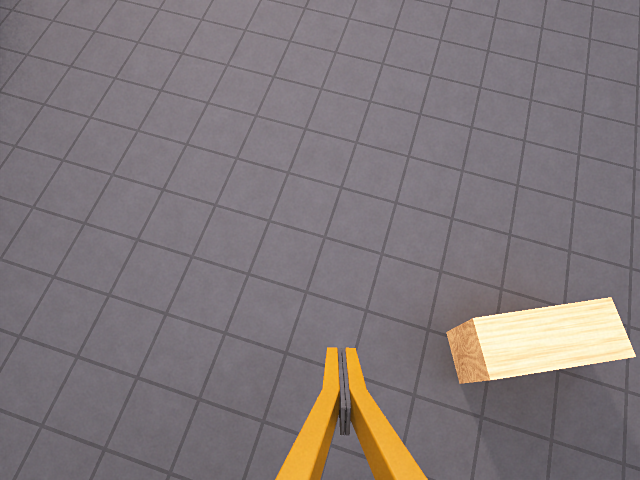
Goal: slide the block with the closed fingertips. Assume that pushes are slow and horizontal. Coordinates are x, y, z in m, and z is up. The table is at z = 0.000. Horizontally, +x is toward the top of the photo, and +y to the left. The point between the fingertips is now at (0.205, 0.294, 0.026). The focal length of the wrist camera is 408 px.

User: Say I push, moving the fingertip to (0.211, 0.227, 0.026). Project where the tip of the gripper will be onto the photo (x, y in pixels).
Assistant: (490, 345)

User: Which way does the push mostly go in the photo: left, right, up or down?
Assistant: right

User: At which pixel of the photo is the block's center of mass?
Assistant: (530, 343)

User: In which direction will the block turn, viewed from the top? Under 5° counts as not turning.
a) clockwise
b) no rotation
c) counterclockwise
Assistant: b

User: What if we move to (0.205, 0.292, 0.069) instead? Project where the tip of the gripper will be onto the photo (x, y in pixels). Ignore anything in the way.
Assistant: (351, 347)

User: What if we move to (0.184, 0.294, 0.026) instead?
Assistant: (341, 410)

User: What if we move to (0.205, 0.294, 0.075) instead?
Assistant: (349, 345)
